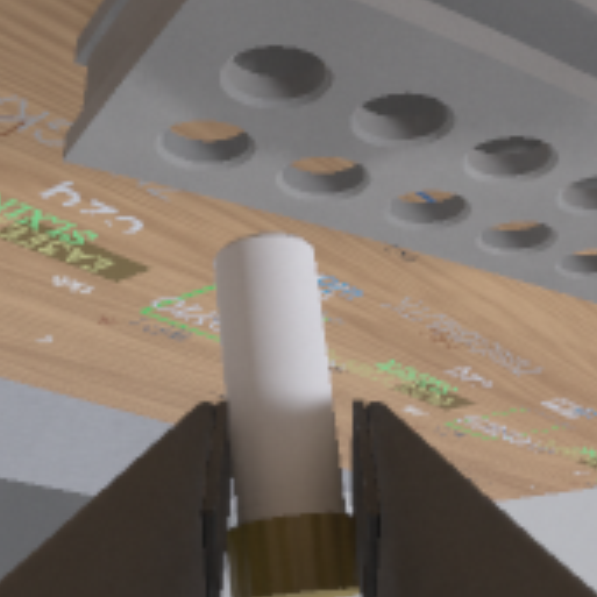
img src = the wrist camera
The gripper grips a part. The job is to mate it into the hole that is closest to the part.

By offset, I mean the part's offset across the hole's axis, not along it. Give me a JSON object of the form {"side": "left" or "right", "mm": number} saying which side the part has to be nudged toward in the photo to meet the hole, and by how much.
{"side": "right", "mm": 1.8}
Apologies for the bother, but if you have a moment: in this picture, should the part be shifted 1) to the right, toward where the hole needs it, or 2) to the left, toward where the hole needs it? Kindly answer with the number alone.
1
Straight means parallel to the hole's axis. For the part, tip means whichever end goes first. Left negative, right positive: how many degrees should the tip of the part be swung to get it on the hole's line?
6.0°
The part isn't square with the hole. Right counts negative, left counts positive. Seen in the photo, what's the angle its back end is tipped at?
-6.0°
